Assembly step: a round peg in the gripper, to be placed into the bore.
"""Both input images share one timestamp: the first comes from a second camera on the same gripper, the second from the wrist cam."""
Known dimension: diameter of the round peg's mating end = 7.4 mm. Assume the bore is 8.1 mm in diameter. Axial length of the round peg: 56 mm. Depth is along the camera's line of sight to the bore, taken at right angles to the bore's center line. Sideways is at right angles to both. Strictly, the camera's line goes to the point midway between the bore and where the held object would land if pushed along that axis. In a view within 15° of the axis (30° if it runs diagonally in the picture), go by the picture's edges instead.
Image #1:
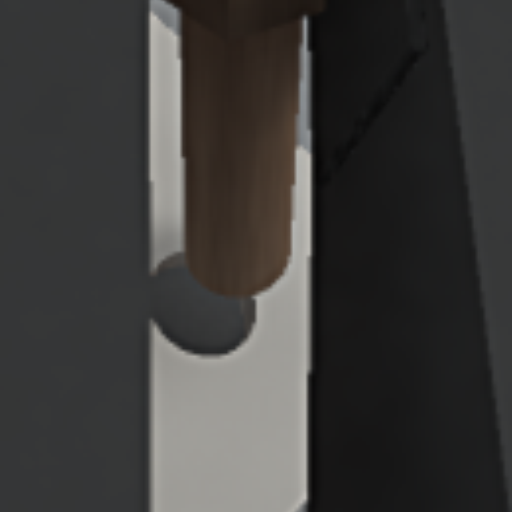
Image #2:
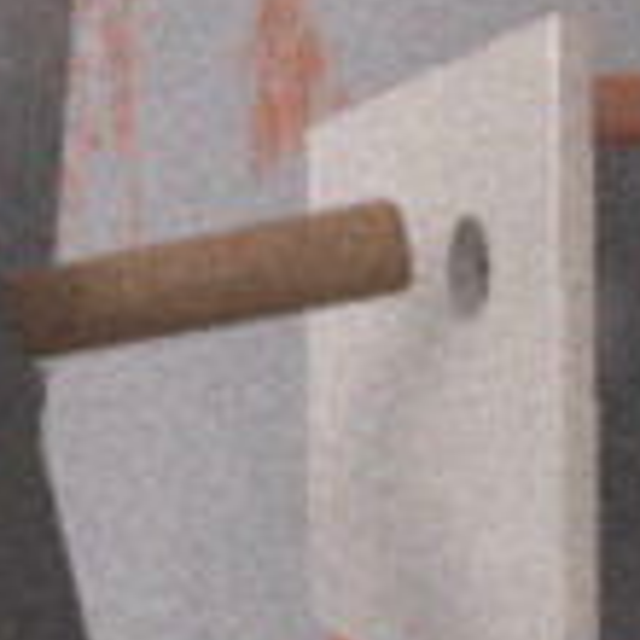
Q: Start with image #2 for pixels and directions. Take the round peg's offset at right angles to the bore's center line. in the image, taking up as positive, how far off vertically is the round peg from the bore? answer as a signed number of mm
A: +1.9 mm
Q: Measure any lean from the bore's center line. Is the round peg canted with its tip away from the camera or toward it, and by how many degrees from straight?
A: Tip toward the camera, 14.2°
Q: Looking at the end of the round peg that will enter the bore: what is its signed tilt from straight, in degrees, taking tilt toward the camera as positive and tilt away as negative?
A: 14.2°
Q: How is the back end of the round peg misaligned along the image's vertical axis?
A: Tilted down
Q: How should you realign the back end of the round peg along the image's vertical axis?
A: Tilt it up
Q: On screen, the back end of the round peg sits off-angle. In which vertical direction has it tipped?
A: Down
